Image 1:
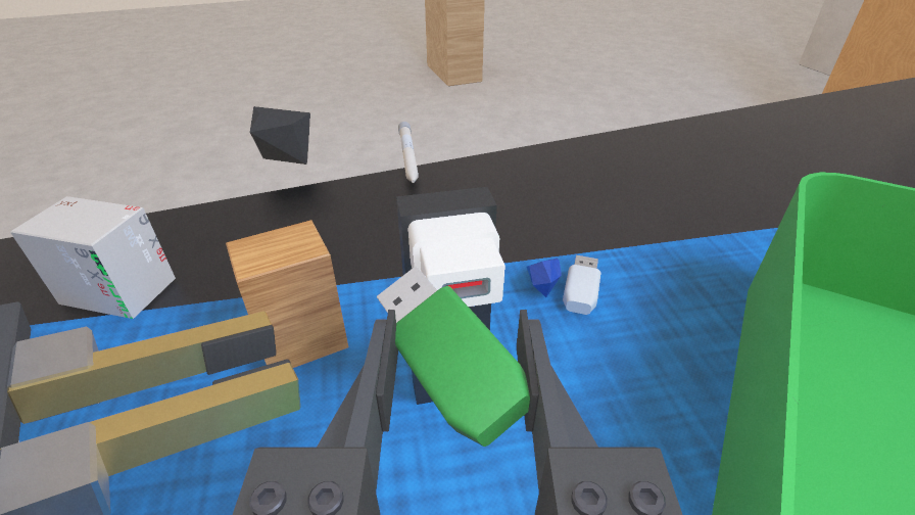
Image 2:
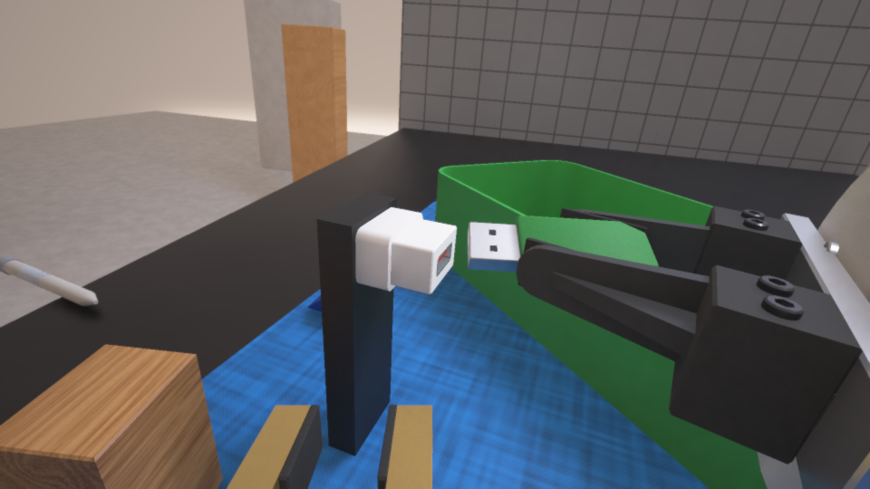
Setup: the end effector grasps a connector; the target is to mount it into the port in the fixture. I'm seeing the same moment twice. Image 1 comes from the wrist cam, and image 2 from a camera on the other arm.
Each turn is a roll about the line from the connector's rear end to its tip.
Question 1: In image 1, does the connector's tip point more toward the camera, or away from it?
away

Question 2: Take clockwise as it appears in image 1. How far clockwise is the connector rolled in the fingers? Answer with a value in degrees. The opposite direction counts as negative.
-24
